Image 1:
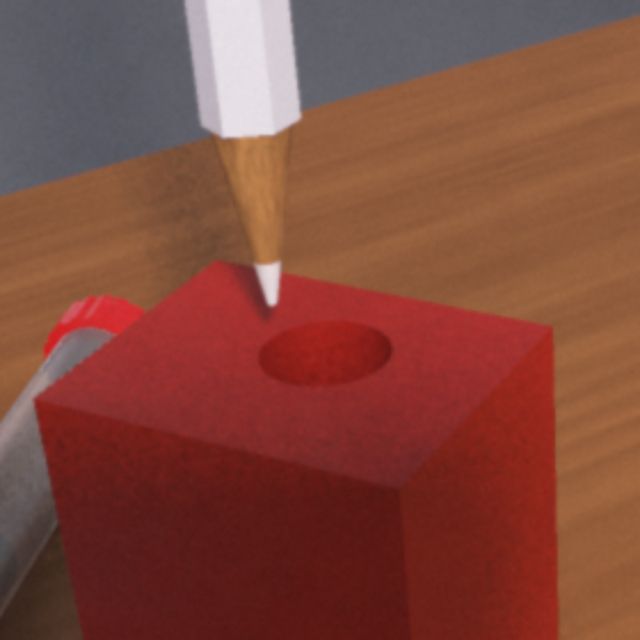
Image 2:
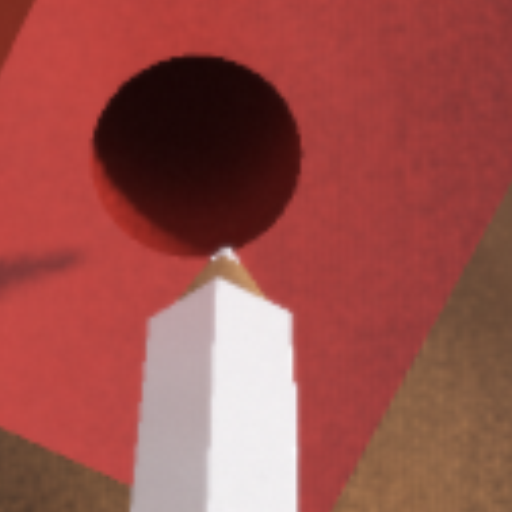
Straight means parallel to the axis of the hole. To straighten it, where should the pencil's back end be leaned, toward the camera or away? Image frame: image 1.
It should be leaned toward the camera.

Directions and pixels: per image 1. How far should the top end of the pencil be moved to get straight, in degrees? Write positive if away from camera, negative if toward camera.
-3.8°

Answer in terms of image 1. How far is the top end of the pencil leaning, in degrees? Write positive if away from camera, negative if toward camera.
+3.8°

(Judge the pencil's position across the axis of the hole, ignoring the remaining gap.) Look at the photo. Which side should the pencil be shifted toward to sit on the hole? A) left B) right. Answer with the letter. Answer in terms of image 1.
B

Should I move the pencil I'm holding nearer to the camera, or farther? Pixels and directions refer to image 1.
I should move it farther.
